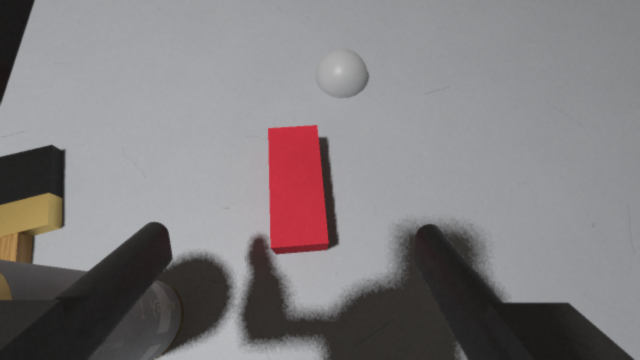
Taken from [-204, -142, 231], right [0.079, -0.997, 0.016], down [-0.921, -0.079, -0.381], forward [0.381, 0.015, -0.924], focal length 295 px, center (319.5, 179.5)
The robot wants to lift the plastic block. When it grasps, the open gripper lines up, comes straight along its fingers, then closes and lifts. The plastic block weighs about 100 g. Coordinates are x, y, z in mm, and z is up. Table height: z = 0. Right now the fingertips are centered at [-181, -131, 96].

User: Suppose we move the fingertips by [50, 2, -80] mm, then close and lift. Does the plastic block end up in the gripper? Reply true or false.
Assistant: true
